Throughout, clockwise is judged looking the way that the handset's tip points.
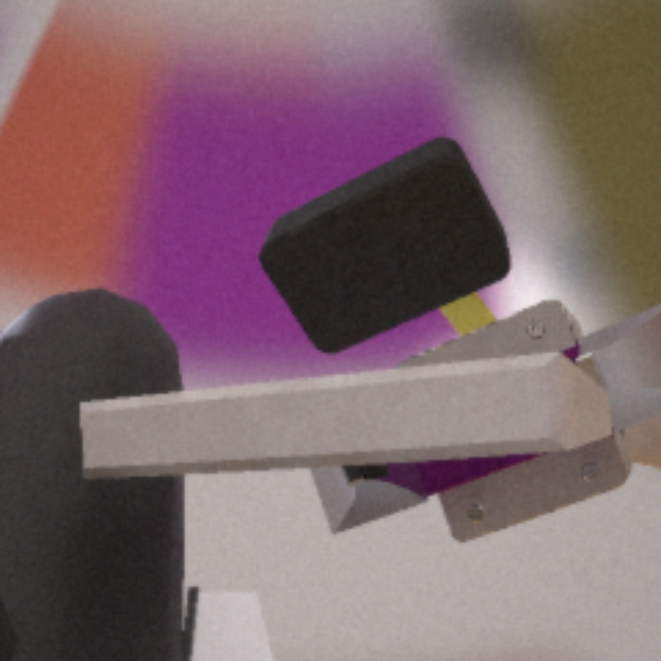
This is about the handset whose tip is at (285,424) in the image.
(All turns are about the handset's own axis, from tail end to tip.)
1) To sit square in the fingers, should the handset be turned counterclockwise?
no
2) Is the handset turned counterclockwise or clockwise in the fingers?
counterclockwise
